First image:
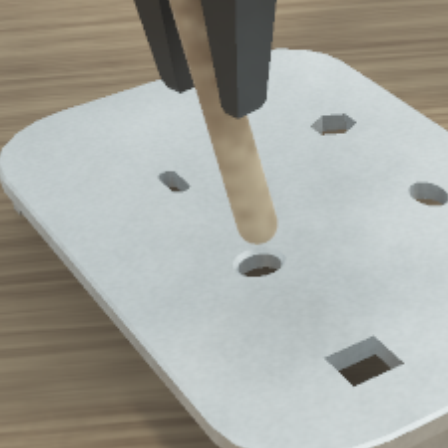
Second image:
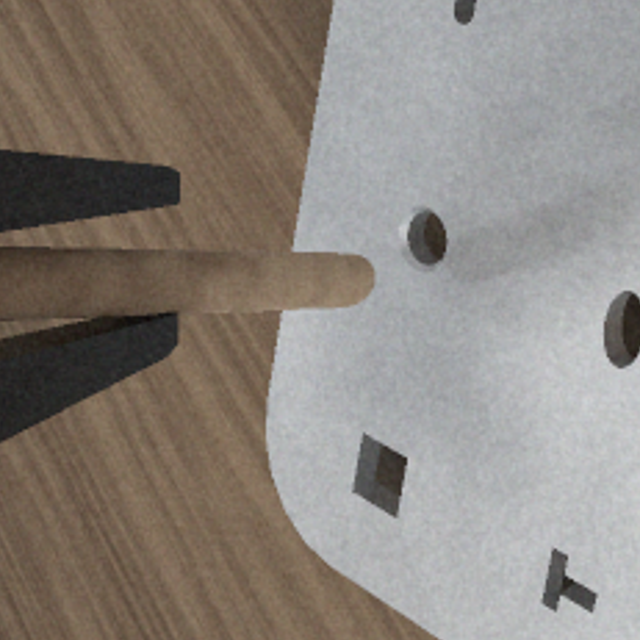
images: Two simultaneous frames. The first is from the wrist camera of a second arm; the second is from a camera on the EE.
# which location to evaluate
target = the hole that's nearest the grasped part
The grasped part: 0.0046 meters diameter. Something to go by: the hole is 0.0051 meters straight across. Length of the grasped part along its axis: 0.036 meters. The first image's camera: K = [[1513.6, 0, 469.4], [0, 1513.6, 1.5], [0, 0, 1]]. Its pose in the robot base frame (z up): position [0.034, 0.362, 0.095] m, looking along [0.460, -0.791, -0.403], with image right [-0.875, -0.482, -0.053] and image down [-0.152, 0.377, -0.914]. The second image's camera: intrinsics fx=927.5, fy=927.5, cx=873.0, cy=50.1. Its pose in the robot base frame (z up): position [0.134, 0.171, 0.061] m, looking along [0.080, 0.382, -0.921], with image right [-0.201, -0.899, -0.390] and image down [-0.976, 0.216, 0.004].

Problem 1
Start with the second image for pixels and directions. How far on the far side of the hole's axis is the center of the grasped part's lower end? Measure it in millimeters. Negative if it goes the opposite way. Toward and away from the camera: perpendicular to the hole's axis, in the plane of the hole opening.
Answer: +2
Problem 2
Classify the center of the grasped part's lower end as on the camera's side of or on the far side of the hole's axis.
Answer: far side
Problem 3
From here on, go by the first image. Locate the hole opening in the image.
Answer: x=259, y=261
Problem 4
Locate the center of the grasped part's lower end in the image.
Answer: x=262, y=241
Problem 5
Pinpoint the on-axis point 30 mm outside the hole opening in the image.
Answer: x=229, y=29
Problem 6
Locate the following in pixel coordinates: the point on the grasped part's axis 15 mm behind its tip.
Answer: x=227, y=121
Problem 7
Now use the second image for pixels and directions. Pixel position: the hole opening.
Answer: x=422, y=239
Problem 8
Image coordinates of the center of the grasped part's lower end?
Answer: x=368, y=280
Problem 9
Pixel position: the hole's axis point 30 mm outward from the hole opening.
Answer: x=26, y=329
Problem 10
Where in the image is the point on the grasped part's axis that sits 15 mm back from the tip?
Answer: x=191, y=281
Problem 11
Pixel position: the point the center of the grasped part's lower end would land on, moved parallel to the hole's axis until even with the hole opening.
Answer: x=412, y=268
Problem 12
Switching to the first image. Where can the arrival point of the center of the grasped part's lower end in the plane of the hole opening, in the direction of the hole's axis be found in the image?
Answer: x=266, y=275
